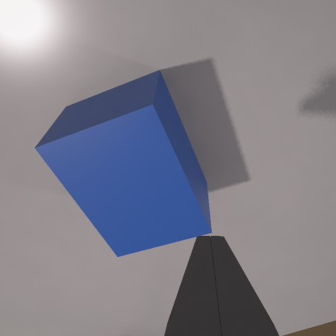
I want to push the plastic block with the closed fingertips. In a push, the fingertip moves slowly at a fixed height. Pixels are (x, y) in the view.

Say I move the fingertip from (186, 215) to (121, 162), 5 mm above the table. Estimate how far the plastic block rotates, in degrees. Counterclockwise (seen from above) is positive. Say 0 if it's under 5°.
-25

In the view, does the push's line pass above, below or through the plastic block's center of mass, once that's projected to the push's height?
Below it

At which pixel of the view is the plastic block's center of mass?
(137, 168)

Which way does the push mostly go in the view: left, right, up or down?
left
